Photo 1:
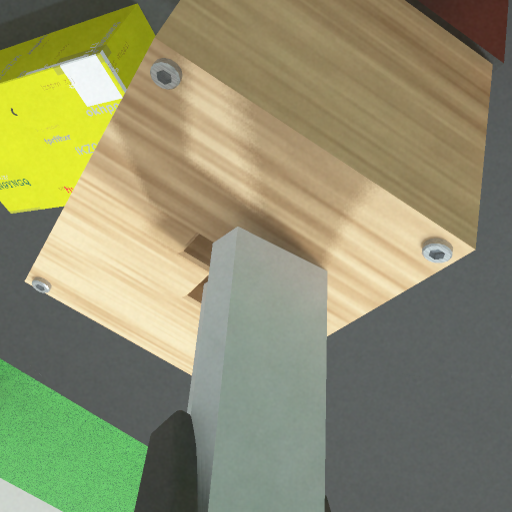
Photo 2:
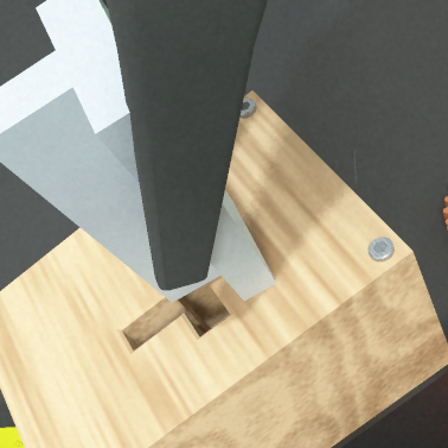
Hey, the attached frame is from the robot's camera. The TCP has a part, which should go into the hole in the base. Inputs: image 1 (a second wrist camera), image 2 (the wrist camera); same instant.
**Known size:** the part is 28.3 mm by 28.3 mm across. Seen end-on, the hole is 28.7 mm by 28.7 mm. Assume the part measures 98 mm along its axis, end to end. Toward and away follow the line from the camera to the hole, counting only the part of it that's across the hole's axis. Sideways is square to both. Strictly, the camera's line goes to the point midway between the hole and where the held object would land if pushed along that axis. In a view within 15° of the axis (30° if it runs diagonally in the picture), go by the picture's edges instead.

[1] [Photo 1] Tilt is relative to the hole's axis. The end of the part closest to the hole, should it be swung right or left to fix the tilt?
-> It should be swung right.

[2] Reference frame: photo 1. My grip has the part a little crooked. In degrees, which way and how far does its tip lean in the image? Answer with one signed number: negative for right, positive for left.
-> 13°

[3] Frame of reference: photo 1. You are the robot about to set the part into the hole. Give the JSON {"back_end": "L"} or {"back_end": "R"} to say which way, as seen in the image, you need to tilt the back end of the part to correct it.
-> {"back_end": "L"}

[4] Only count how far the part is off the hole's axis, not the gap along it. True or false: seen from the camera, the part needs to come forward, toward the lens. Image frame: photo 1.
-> False

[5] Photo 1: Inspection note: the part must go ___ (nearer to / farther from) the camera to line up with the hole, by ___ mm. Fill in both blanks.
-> Farther from, 16.9 mm

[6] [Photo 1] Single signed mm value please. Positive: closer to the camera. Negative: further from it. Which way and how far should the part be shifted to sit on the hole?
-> -16.9

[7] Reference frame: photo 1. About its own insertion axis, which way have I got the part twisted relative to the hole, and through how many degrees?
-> Clockwise, through 9 degrees.

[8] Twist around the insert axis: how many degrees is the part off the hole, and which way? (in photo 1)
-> 9°, clockwise

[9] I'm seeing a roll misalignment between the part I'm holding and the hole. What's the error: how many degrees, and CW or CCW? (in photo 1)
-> 9° CW

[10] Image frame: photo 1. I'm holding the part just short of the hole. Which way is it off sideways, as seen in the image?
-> Right.

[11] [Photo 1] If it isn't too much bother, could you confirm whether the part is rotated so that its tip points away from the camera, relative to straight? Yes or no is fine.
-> No

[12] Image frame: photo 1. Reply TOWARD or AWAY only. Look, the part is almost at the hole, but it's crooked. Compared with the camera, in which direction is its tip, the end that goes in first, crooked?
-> TOWARD
